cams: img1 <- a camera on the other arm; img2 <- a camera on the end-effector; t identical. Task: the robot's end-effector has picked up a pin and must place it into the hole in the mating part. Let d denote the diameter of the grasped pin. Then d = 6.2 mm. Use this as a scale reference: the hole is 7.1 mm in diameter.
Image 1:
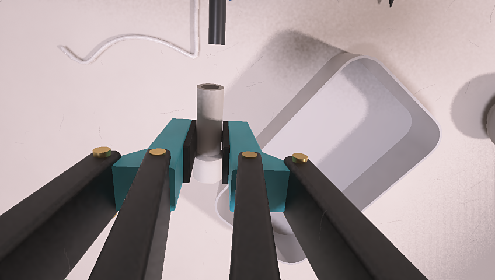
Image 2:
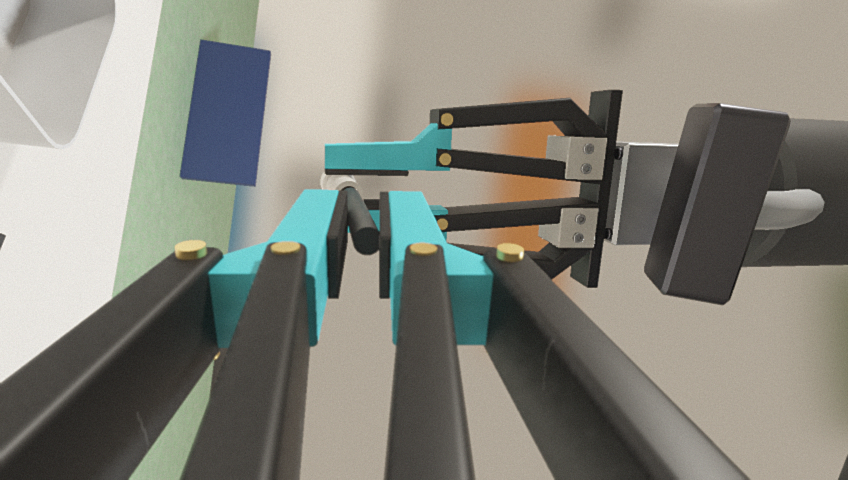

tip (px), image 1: (216, 44)
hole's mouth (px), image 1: (210, 86)
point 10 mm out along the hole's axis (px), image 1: (211, 60)
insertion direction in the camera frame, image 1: [-0.08, 0.90, 0.42]
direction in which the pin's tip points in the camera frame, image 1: [-0.06, 0.93, 0.36]
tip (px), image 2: (350, 197)
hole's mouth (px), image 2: (349, 195)
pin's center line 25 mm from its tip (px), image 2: (356, 211)
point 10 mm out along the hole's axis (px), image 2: (352, 200)
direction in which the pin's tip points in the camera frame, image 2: [-0.21, -0.24, 0.95]
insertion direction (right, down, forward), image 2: [-0.28, -0.23, 0.93]
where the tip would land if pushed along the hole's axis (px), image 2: (344, 190)
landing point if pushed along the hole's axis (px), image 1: (215, 86)
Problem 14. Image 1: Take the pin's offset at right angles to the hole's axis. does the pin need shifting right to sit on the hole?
no
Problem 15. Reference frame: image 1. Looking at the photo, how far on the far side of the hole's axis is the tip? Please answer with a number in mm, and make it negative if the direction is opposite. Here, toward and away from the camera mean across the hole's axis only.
2
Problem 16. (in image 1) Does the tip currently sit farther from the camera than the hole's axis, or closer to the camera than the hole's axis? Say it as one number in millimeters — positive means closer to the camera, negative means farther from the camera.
-2
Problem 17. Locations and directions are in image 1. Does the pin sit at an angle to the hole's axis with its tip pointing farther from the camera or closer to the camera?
closer
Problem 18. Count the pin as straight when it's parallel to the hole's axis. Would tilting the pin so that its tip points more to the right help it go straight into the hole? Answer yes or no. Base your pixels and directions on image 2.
no
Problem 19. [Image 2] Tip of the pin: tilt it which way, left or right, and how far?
4° to the left
